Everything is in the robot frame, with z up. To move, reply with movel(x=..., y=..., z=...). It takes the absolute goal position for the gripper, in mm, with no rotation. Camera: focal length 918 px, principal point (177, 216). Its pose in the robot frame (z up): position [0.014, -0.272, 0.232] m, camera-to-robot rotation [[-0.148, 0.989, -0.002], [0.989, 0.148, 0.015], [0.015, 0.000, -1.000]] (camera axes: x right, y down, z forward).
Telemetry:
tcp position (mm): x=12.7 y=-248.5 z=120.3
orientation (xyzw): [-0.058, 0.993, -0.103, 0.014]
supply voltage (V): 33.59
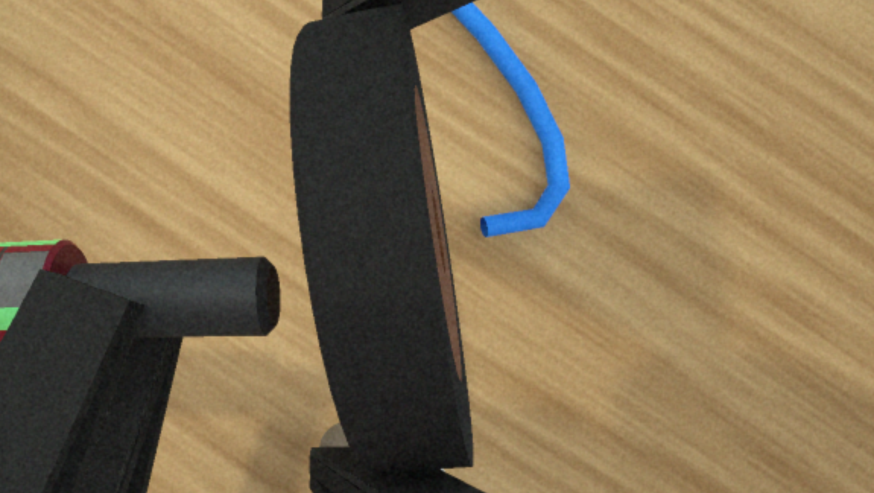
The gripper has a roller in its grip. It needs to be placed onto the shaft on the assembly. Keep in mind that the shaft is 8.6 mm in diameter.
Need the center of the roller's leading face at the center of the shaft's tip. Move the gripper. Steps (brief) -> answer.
Now at x=12.7 y=-248.5 z=120.3
Move by x=6.5 y=-7.6 z=6.3
x: 12.7 + 6.5 = 19.2
y: -248.5 - 7.6 = -256.1
z: 120.3 + 6.3 = 126.6
Answer: movel(x=19.2, y=-256.1, z=126.6)
